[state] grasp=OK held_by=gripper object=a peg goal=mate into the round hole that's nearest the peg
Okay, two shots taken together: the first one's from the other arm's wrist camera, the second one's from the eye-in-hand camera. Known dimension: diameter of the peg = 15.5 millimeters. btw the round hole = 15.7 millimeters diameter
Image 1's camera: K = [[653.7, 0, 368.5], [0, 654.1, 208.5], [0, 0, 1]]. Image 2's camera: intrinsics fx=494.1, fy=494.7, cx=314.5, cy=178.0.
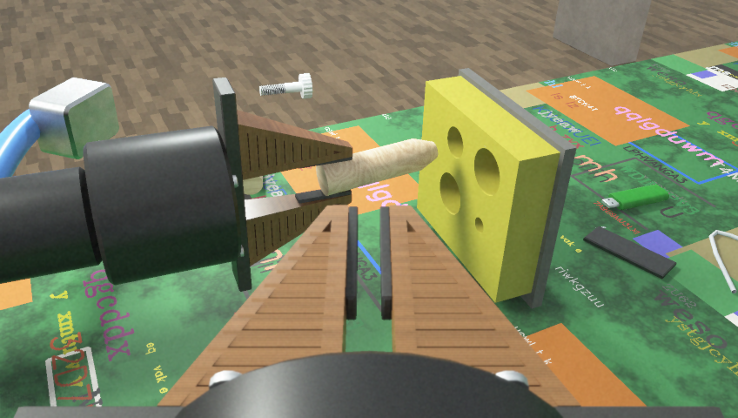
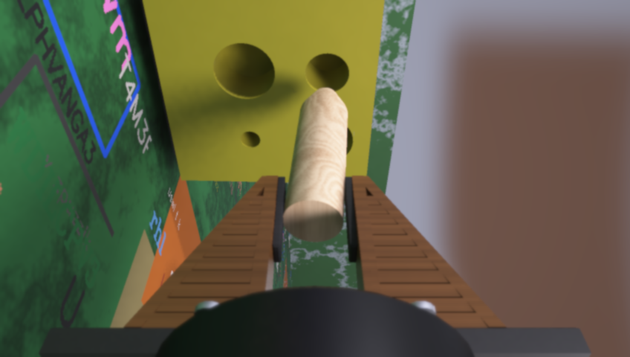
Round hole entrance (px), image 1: (455, 142)
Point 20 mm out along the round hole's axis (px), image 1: (418, 149)
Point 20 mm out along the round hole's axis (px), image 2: (326, 103)
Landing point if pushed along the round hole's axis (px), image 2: (325, 79)
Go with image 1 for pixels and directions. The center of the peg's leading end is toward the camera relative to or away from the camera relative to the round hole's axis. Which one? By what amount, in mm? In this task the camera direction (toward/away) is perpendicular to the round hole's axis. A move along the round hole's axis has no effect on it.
2 mm toward
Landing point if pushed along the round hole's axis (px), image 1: (457, 145)
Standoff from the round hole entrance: 13 mm
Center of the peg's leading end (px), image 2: (325, 98)
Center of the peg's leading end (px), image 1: (433, 150)
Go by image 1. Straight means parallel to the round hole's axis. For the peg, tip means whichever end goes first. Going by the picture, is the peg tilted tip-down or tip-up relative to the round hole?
tip-up
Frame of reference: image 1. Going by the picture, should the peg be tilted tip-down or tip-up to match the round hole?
tip-down
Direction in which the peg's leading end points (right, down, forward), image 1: [0.91, -0.26, 0.32]
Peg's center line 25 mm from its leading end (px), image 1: (386, 162)
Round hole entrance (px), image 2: (327, 73)
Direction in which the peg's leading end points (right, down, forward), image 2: [0.07, -0.67, 0.74]
